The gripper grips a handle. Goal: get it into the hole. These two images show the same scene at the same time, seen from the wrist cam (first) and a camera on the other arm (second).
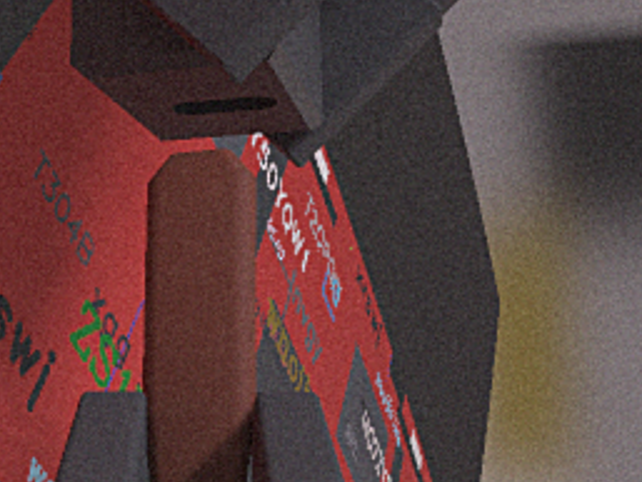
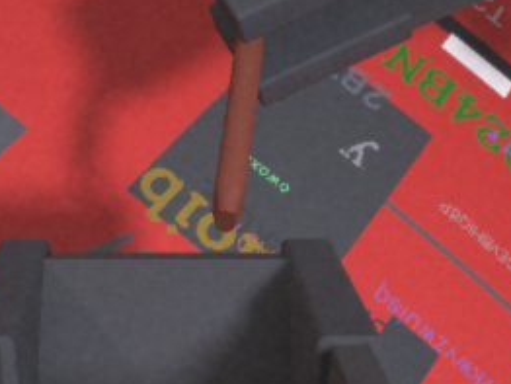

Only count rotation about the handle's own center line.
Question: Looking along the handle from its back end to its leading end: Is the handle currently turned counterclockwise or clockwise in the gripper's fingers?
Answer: counterclockwise
